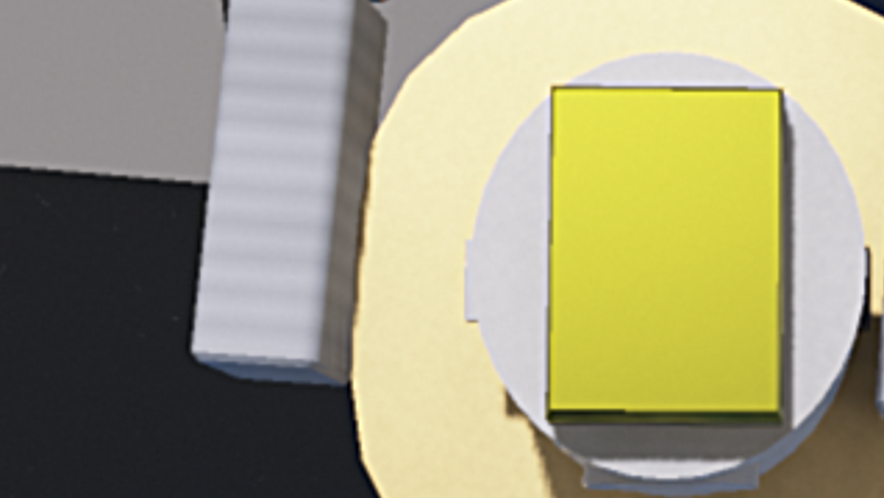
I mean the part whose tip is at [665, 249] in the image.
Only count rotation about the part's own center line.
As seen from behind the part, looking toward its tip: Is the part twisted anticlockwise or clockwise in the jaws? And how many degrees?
4° clockwise
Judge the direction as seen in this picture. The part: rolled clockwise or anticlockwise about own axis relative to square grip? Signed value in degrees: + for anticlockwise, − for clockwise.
+4
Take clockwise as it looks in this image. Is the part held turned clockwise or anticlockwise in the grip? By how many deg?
4° anticlockwise
